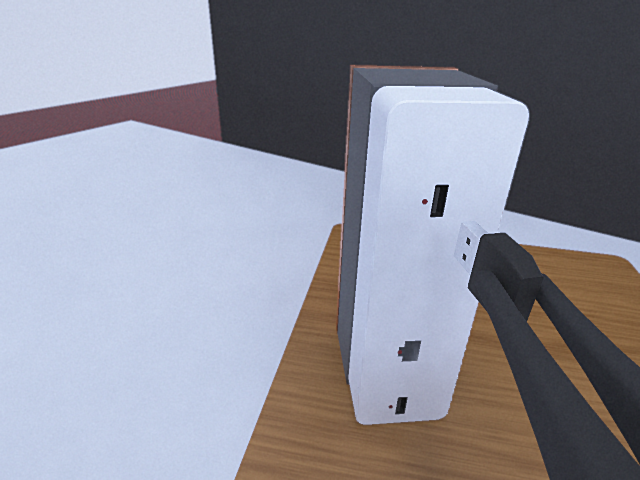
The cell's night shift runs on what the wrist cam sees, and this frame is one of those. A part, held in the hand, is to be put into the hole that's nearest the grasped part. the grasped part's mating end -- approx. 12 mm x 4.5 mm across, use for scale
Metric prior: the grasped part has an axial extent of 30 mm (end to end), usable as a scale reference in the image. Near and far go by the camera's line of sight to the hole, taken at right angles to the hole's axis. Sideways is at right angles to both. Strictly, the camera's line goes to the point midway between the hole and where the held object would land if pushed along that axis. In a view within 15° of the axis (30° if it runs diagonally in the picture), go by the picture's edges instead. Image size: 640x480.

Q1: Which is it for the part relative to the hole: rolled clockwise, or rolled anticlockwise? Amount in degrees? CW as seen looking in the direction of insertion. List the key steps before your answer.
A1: Across its leading end, its midline runs from [459, 255] to [468, 220]
Matched to the hole, that would run from [459, 255] to [468, 220]
So it's rolled about 0°
Answer: 0°
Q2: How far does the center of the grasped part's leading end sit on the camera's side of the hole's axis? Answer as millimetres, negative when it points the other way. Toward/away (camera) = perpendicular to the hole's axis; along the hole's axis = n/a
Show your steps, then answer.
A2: Leading end at [463, 238], hole at [439, 201]
Gap along the axis ≈ 23.9 mm
Pushed straight in, it lands at [437, 204]
Its miss has a component of 1.4 px further from the camera
Scale that way ≈ 2.45 px/mm
Offset = 1.4 / 2.45 = 0.6 mm
Answer: -0.6
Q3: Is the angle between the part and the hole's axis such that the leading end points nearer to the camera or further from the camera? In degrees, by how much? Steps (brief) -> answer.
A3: If it were straight, the part would be seen about 38° from end-on
It's seen about 43° from end-on
Its rear end leans 43 - 38 = 5° further from the camera, so its leading end points nearer to the camera
Answer: 5° nearer
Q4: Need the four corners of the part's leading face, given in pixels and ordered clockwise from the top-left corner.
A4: [461, 221], [475, 220], [466, 254], [452, 256]
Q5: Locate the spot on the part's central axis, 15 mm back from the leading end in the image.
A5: [491, 266]
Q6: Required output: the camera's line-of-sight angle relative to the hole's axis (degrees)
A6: 32
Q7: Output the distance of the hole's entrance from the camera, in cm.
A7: 14.9 cm
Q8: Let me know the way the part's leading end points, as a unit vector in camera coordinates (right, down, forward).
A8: [-0.21, -0.52, 0.83]
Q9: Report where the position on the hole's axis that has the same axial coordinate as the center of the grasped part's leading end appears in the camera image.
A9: [466, 234]
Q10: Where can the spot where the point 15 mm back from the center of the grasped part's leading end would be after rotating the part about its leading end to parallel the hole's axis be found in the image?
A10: [485, 266]
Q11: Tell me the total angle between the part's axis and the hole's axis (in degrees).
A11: 7
